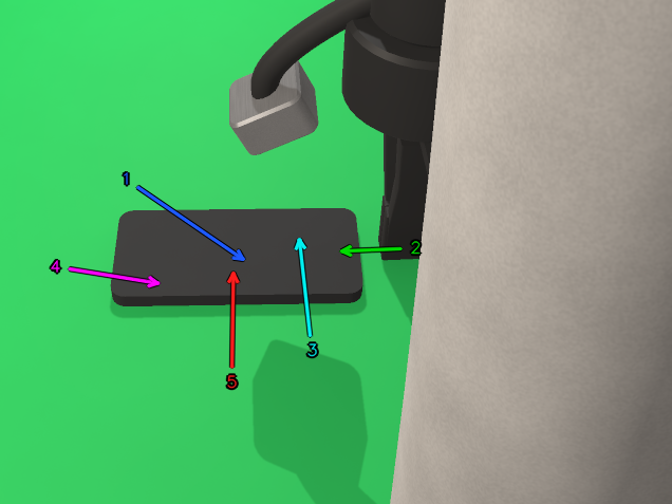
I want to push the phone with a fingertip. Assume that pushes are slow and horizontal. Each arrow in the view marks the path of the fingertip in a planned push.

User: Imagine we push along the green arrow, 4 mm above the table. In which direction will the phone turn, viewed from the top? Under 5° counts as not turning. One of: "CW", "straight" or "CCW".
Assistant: straight
